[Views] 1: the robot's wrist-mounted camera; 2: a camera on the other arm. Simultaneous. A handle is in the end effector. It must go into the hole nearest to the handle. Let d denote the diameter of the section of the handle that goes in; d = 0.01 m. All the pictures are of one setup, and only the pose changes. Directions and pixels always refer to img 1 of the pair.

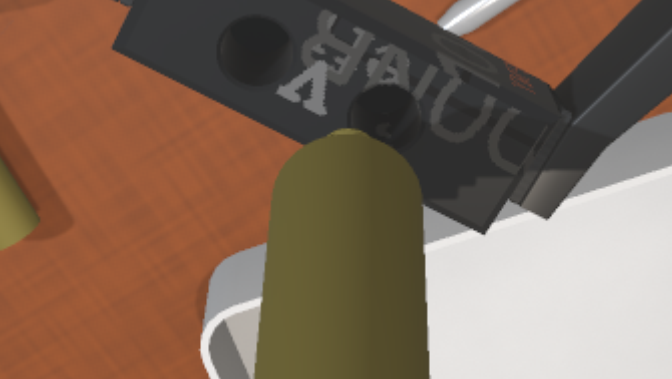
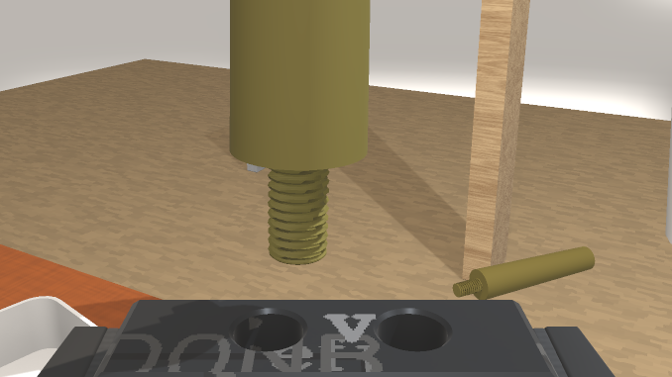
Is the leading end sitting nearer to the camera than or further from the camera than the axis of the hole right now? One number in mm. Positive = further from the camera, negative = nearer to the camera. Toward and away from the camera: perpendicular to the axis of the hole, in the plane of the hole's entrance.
+1.1

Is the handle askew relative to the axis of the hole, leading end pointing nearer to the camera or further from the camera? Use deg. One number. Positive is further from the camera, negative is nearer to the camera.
0

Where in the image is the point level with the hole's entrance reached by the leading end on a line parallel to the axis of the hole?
(347, 128)

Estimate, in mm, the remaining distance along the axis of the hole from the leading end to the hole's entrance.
11.6 mm

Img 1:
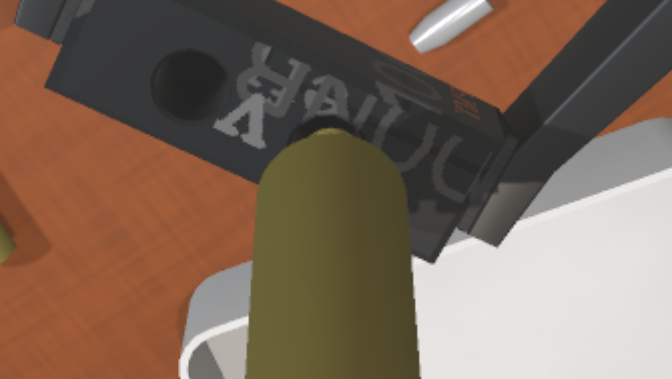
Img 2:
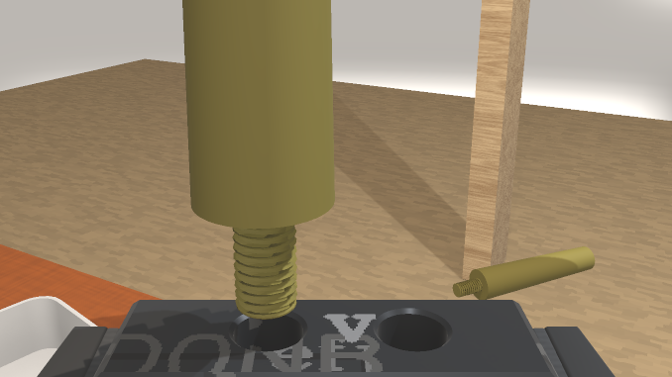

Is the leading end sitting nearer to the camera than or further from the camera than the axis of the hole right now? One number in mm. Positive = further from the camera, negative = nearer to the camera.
-1.4

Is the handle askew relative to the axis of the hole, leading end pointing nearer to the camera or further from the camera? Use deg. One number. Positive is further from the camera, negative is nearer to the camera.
0

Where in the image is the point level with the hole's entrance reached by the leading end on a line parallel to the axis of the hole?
(331, 142)

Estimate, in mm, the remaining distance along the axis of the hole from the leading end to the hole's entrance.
5.5 mm
